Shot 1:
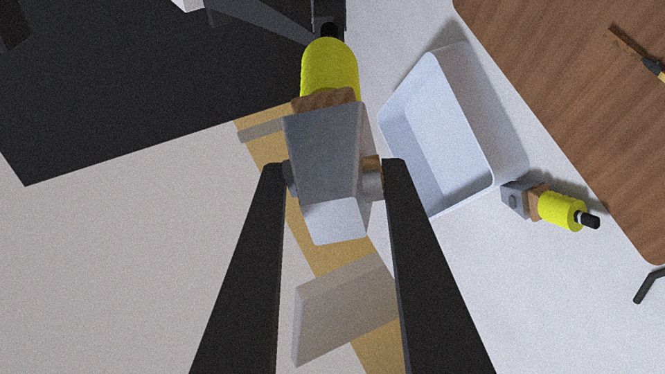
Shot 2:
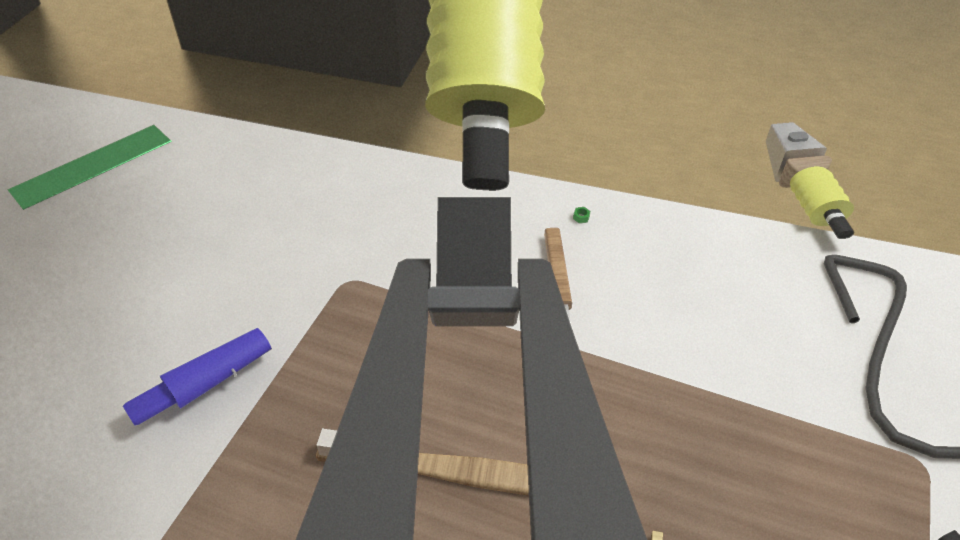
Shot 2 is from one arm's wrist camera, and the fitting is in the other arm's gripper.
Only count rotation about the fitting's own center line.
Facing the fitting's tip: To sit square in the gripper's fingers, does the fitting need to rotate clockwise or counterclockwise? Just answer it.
counterclockwise

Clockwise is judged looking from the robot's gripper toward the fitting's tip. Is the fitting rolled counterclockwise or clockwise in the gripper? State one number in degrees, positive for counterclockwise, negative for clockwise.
+11

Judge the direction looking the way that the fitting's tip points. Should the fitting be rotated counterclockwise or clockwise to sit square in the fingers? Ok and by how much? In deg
11° clockwise
